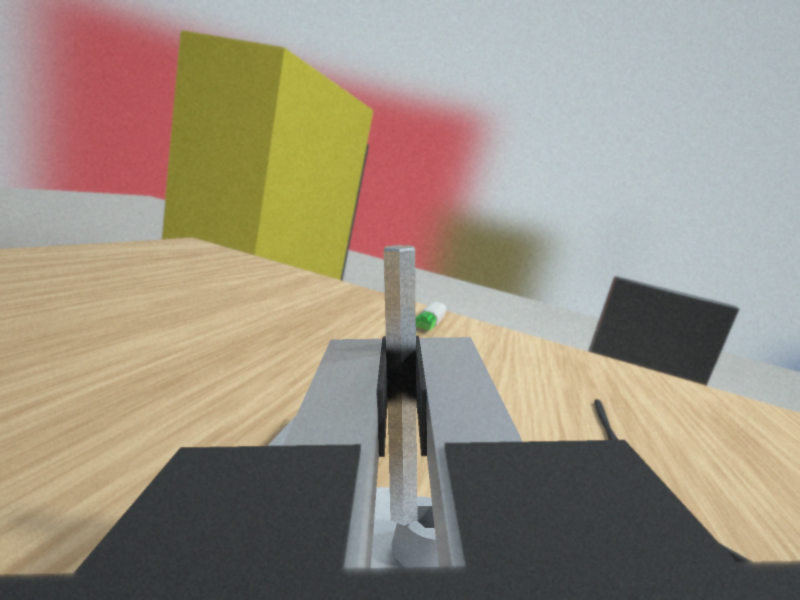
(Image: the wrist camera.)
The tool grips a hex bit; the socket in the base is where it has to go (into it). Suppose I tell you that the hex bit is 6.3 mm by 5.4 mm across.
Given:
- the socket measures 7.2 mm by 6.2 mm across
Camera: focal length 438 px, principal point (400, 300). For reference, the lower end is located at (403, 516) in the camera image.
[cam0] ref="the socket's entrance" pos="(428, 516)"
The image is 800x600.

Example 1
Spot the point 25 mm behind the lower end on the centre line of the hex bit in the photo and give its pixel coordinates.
(401, 404)

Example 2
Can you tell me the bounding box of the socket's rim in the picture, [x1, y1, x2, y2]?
[413, 505, 443, 528]

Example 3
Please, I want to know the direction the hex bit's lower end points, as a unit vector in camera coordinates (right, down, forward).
[0.02, 0.97, 0.24]

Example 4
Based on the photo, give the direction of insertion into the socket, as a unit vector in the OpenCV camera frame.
[-0.22, 0.95, 0.24]

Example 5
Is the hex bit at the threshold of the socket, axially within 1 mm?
yes

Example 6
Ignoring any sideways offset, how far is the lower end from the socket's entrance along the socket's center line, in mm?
0.7 mm

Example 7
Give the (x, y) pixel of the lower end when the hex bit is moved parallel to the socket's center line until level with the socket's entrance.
(403, 518)

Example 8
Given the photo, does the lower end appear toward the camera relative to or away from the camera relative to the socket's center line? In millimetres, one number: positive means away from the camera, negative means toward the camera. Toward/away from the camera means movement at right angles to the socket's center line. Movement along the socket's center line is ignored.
-3.2

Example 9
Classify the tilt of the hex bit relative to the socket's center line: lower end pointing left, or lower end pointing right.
right

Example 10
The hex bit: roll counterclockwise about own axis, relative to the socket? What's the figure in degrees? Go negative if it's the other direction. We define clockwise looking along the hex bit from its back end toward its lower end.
14.7

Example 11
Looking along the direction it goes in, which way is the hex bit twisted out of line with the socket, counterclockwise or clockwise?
It's twisted 14.7° counterclockwise out of line.

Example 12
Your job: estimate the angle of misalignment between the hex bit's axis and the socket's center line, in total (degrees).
13.6
